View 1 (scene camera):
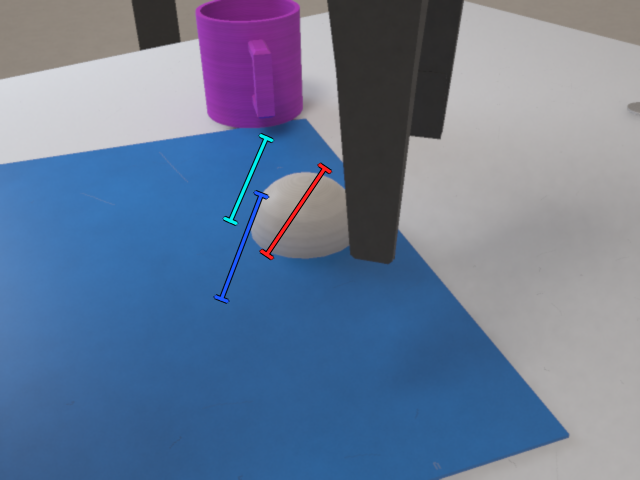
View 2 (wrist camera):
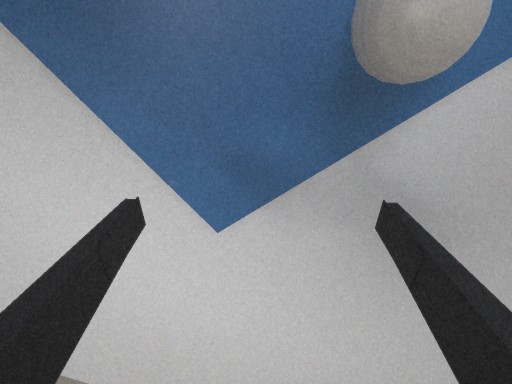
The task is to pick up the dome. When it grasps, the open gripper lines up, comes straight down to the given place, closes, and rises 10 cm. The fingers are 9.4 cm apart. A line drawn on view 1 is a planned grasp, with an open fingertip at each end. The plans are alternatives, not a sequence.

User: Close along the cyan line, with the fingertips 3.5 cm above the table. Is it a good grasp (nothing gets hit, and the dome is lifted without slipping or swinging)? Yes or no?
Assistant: No

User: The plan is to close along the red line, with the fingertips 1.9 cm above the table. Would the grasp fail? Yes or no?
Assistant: Yes

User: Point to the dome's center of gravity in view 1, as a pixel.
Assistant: (304, 209)
